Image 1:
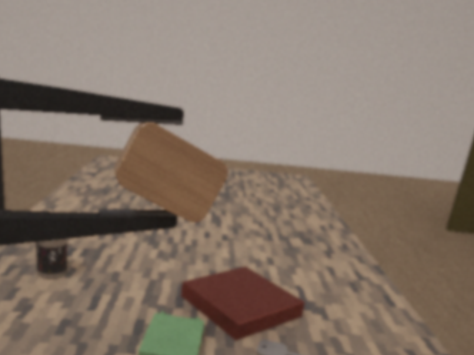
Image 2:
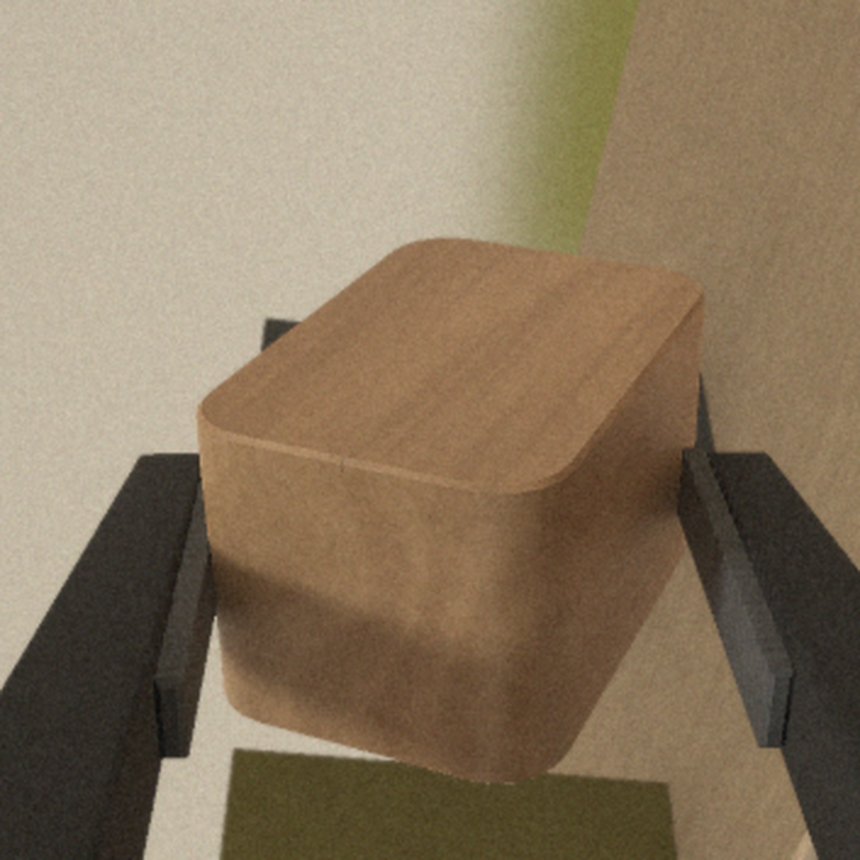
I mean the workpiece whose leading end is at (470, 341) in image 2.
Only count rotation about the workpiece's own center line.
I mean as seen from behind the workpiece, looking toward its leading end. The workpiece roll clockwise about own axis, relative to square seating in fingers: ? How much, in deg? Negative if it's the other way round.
-25.9

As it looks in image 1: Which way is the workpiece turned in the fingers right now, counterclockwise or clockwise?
Clockwise

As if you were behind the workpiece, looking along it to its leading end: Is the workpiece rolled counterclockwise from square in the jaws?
Yes
